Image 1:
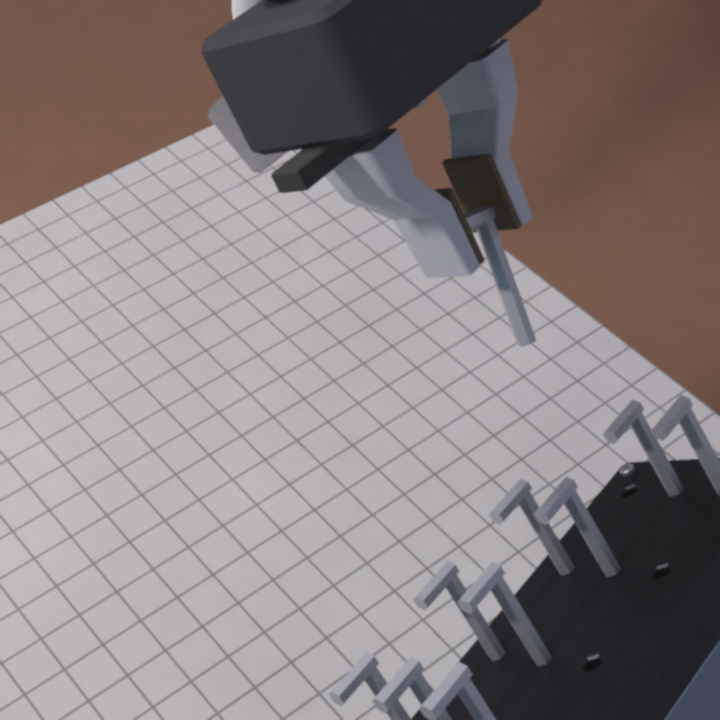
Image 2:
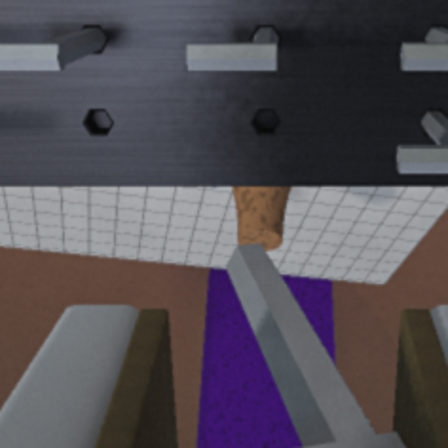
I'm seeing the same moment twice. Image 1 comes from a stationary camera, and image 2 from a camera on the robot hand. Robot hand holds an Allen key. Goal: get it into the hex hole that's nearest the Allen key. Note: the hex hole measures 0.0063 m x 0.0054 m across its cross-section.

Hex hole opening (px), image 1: [661, 571]
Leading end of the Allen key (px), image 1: [527, 343]
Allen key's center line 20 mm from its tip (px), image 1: [504, 278]
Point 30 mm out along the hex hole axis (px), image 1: [617, 493]
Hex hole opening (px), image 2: [266, 122]
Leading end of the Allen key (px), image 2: [248, 262]
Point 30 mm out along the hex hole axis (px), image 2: [262, 156]
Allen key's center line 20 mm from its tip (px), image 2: [291, 345]
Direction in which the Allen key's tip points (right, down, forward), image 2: [-0.25, -0.20, 0.95]
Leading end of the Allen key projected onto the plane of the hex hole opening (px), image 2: [266, 115]
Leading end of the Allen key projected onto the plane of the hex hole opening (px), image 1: [657, 571]
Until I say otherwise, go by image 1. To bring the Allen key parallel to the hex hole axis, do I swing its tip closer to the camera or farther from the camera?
Farther
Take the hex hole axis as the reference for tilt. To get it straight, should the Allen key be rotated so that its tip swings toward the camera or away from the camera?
Away from the camera
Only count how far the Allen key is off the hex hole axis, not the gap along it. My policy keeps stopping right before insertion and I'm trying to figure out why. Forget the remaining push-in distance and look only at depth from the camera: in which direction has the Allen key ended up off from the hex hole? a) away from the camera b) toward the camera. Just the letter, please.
a
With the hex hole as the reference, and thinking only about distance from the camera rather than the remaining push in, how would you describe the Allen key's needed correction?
Closer to the camera
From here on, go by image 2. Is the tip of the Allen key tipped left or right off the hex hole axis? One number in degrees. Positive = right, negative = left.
-14
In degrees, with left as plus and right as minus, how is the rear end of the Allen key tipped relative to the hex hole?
-14°
